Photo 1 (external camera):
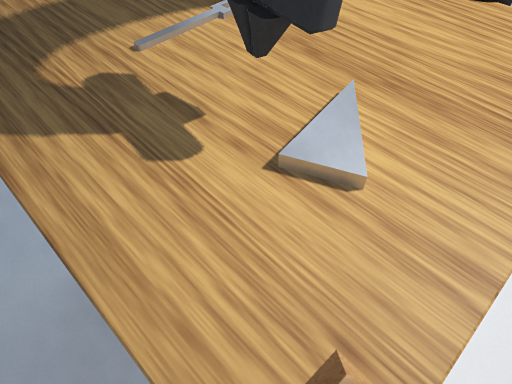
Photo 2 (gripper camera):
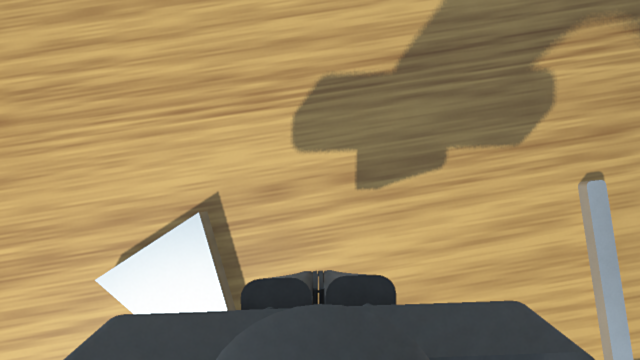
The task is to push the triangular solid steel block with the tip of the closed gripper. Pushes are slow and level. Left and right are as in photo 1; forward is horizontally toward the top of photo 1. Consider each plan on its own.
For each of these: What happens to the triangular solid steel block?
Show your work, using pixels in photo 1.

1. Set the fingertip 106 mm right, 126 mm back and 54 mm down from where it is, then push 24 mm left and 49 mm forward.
Center of mass: [332, 138]
Path: [390, 199] to [350, 155]
Looking along the push, its line passes 1 mm right of the center of mass.
The fingertip meets that side 59° from head-on, so it slides along it, and the force ends up left of the center of mass.
That turns it clockwise.
Answer: It slides, and turns clockwise by about 20° (seen from above).

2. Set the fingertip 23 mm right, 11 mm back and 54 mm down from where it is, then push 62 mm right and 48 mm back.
Center of mass: [332, 138]
Path: [280, 109] to [351, 141]
Looking along the push, its line passes 5 mm left of the center of mass.
Pushing on the left turns it clockwise.
Answer: It slides, and turns clockwise by about 30° (seen from above).
